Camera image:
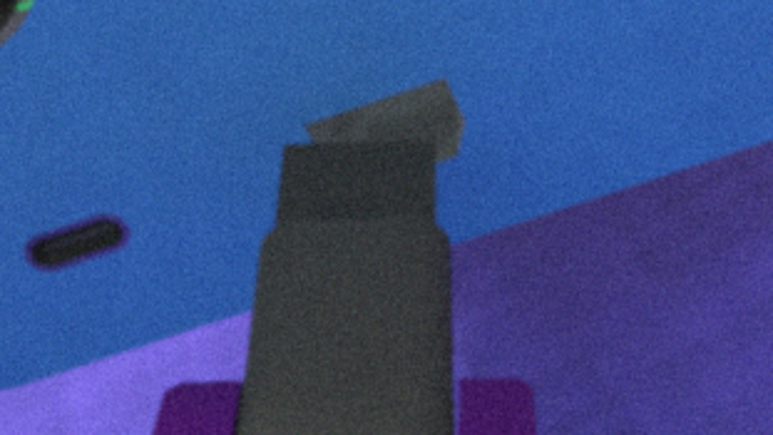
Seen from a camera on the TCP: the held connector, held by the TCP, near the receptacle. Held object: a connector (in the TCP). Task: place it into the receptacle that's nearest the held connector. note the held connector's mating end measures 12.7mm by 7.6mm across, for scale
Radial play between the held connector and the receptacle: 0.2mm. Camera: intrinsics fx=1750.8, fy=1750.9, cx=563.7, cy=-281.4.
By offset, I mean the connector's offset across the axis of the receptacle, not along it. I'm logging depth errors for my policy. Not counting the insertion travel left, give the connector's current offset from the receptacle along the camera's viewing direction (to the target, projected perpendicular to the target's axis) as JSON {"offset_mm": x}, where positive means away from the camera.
{"offset_mm": 0.7}
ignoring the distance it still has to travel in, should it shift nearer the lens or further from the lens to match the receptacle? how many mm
nearer the lens, 0.7 mm
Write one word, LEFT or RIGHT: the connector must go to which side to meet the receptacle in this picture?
RIGHT
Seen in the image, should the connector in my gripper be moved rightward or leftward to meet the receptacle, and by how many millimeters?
Rightward, 2.3 mm
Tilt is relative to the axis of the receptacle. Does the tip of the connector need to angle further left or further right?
Further right
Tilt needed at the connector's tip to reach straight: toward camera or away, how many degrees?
Away, 3°
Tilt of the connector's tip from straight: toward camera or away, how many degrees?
Toward, 3°
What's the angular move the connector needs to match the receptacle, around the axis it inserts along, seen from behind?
21 degrees counterclockwise
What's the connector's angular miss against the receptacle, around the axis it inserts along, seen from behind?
21 degrees clockwise
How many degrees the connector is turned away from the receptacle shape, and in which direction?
21° clockwise
